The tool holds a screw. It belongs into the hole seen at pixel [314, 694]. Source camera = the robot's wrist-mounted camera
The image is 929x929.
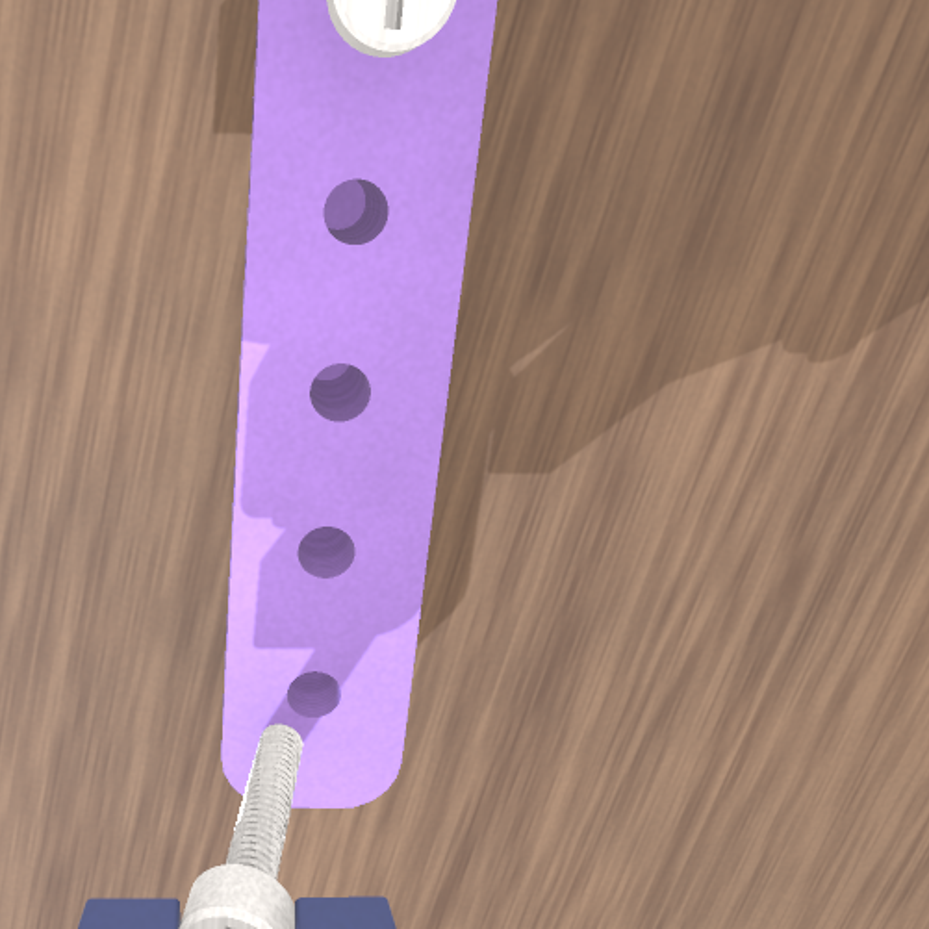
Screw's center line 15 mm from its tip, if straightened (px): [288, 854]
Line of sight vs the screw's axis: 41°
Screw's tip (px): [281, 741]
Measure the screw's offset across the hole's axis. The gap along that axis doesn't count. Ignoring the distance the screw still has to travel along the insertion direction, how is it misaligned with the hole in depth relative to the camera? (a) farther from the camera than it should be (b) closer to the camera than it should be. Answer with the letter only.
a
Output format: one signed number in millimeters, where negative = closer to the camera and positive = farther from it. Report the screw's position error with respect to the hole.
5.3
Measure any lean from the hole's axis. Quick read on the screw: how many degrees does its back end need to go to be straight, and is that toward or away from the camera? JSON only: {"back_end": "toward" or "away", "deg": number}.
{"back_end": "away", "deg": 2}
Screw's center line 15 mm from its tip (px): [255, 851]
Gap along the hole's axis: 0.6 mm
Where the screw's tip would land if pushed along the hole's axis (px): [281, 737]
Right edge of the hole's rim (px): [341, 692]
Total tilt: 12°
